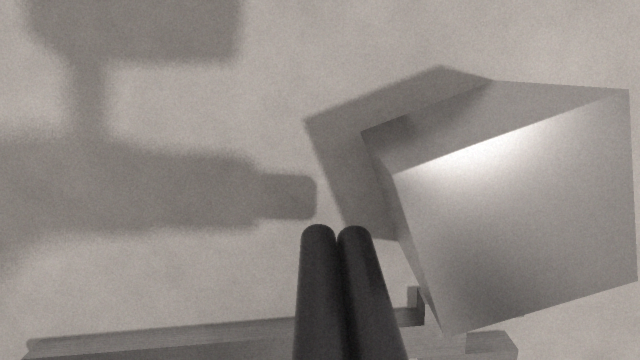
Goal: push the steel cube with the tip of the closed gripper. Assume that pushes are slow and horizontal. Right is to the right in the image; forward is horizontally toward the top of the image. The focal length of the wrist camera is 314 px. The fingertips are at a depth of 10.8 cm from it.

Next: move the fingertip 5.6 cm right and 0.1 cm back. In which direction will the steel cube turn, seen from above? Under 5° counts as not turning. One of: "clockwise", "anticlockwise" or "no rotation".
anticlockwise

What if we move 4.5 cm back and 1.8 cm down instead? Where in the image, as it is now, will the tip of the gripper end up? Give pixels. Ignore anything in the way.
[330, 316]

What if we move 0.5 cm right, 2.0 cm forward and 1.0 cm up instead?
[356, 210]

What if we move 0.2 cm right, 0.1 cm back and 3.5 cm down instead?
[334, 210]

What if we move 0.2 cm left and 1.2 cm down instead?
[326, 233]

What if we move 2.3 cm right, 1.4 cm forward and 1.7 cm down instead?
[393, 194]
